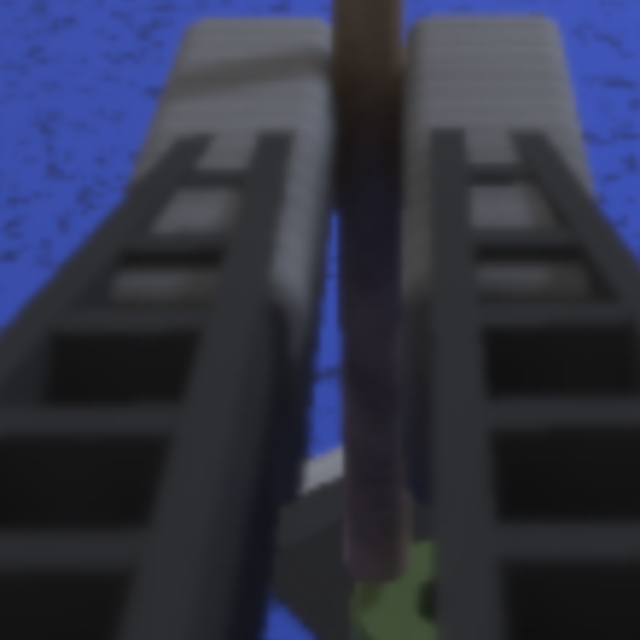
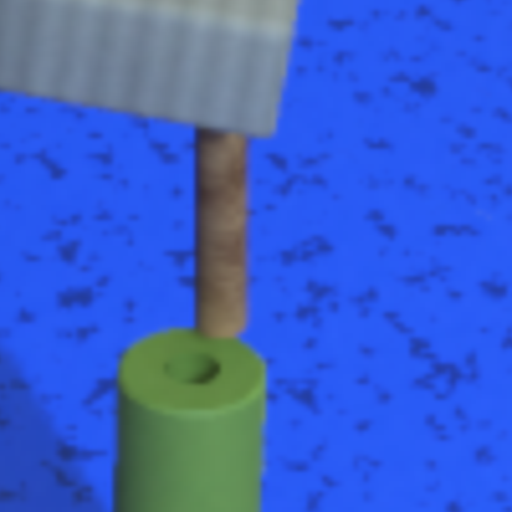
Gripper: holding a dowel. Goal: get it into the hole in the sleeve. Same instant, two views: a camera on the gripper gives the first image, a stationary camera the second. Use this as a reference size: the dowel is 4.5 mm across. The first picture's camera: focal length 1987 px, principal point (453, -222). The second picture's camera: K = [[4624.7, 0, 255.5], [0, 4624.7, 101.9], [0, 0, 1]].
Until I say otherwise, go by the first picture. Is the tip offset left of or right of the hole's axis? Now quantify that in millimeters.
5 mm left

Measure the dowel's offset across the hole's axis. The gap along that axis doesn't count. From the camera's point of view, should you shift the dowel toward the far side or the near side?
The near side

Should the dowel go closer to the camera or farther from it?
Closer

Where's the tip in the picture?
(378, 560)

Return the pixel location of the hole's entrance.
(447, 600)

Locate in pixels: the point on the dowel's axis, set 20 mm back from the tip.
(373, 305)

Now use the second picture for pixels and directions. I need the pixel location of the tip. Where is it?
(221, 323)

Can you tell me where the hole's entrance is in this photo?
(192, 368)

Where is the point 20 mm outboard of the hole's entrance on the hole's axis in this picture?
(199, 172)

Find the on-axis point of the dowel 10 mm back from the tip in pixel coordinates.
(221, 226)

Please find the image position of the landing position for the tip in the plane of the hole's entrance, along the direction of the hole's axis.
(220, 338)

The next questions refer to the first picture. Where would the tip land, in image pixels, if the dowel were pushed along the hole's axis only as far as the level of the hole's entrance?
(378, 580)

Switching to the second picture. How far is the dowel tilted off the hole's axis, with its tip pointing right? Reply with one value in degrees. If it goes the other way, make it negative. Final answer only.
2
